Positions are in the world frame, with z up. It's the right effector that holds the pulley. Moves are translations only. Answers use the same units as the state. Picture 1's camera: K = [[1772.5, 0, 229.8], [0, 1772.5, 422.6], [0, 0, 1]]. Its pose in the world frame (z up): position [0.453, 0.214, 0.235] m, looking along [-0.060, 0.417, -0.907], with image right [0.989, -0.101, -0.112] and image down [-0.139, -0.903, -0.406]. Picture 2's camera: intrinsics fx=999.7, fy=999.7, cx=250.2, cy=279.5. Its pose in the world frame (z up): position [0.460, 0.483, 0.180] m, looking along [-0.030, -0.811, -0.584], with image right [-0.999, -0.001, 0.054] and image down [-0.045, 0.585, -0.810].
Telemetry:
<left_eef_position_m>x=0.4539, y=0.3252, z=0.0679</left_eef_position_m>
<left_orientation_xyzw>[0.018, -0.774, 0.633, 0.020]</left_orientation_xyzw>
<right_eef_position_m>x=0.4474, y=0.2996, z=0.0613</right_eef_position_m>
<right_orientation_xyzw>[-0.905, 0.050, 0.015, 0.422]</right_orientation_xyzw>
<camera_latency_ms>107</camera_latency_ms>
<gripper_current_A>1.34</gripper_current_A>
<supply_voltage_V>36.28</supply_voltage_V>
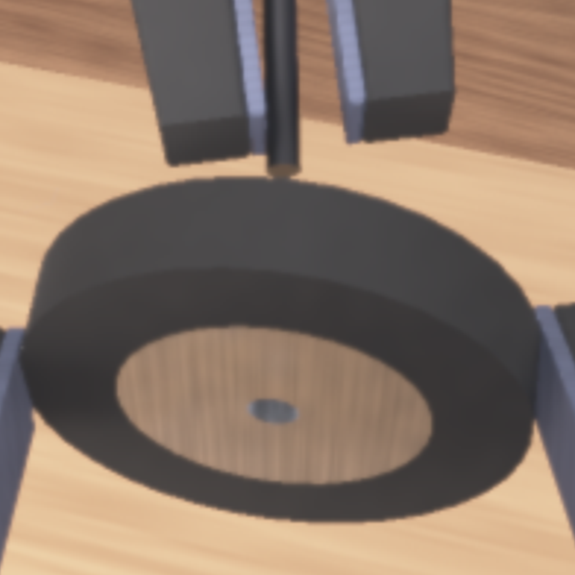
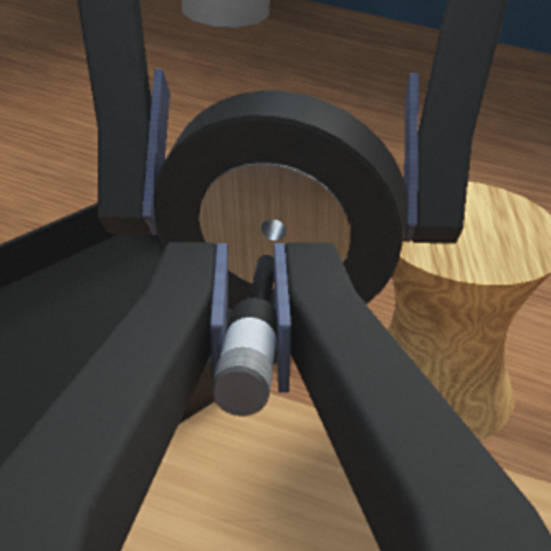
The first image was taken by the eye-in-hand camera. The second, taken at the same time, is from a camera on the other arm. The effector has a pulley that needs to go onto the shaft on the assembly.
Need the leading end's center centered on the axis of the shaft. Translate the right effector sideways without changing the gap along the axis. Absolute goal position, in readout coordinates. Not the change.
x=0.4474, y=0.2997, z=0.0610
